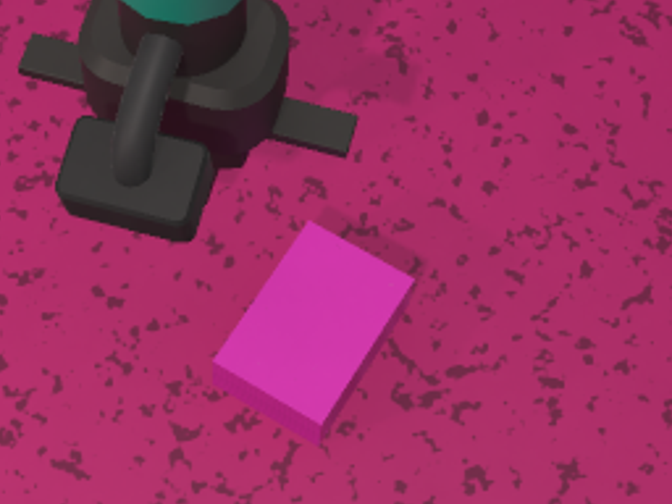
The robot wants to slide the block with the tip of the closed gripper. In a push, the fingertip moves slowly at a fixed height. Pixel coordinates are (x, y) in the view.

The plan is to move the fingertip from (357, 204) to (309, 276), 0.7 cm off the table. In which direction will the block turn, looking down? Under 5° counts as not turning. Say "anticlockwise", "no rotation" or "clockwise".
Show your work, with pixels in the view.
In the view, it goes mostly down.
The center of mass is at (313, 331). Projected to the push's height, it's at (313, 336).
The push's line passes left of the center of mass.
Pushing down, left of the center of mass, turns it counterclockwise.
Answer: anticlockwise
